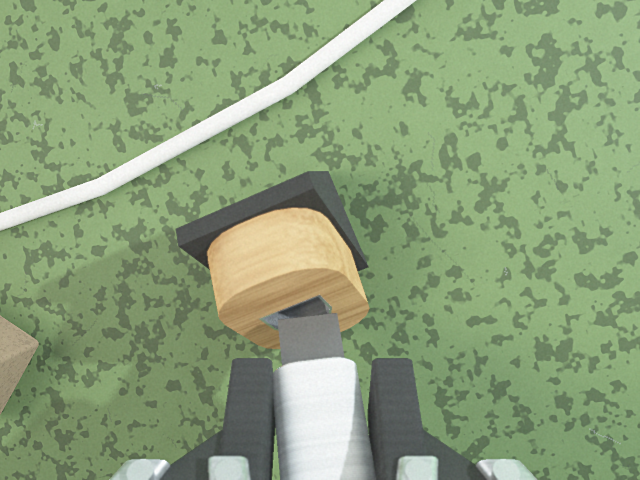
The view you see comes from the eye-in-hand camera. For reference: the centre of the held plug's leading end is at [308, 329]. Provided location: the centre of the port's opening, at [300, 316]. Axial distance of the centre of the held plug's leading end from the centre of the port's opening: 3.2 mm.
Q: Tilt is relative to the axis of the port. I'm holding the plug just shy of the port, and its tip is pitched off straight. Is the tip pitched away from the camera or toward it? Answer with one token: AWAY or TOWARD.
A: AWAY
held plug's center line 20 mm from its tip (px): [318, 412]
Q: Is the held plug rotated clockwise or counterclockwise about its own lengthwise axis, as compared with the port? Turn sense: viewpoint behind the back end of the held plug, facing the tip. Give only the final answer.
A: clockwise
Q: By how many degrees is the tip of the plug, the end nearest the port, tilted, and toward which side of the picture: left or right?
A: 7° to the right
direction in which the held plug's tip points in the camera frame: [-0.13, -0.80, 0.59]
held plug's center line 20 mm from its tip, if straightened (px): [330, 413]
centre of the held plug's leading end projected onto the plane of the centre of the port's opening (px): [304, 316]
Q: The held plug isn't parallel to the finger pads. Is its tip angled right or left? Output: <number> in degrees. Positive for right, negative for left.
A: -7
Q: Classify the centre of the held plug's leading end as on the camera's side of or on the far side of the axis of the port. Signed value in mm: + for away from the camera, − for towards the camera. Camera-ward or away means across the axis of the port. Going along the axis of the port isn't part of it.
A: 0.8
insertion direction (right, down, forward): [-0.25, -0.83, 0.50]
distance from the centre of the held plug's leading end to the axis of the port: 1.2 mm
